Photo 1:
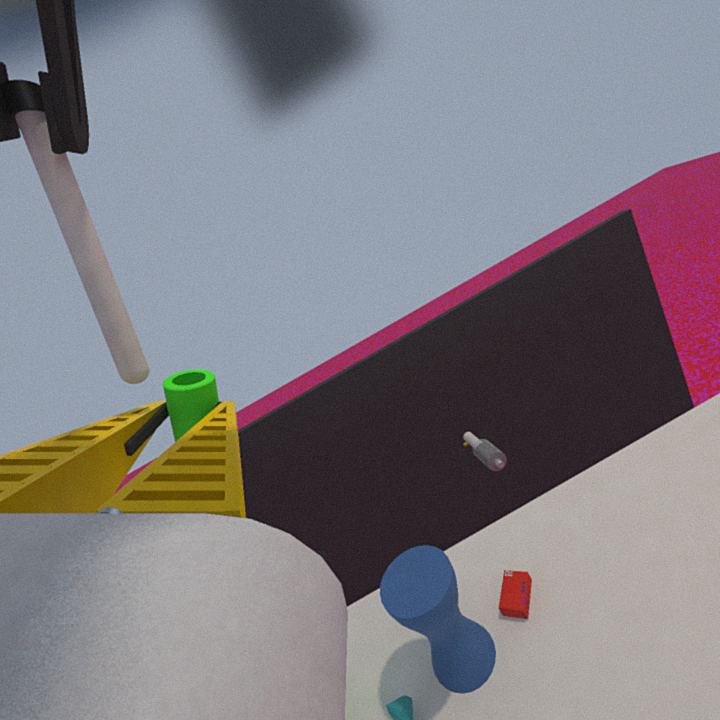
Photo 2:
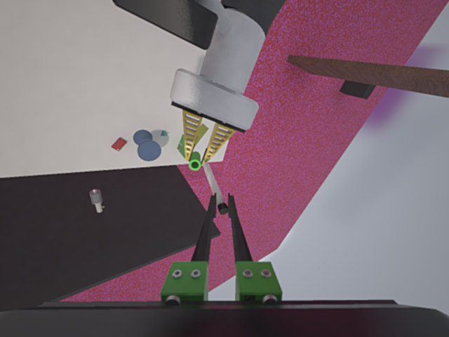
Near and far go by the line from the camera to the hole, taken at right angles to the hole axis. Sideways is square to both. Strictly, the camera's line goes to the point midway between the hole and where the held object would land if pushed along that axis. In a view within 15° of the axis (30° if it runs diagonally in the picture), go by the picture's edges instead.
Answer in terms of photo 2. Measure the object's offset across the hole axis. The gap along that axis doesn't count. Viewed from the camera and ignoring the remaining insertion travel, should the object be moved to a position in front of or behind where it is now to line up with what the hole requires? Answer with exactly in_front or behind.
behind
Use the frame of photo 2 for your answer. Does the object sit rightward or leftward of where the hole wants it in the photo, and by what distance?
Rightward, 15.0 mm
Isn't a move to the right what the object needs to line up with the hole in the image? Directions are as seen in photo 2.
No
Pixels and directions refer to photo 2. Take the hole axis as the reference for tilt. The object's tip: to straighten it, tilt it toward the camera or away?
Away, by 15°.
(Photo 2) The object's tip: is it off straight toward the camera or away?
Toward, by 15°.
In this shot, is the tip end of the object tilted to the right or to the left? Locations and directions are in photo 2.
It's tilted to the left.
